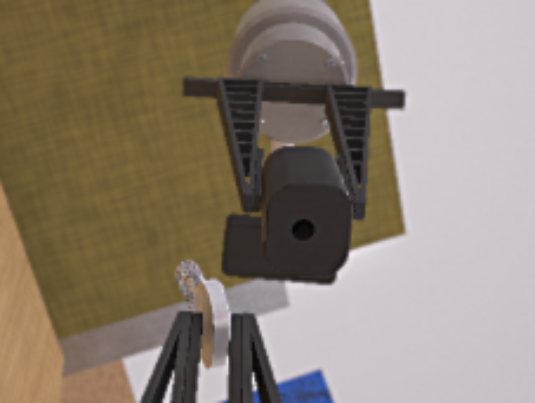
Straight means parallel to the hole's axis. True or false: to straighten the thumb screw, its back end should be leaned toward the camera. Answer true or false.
true

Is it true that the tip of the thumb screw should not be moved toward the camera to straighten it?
Yes

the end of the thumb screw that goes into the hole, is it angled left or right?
left

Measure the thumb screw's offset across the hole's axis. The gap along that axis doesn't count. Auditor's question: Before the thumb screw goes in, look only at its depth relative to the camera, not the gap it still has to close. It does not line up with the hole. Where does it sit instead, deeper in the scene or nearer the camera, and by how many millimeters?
Nearer the camera, 3.0 mm

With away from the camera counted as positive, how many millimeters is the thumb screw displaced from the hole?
-3.0 mm

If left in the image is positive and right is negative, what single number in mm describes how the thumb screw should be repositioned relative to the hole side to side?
-31.1 mm
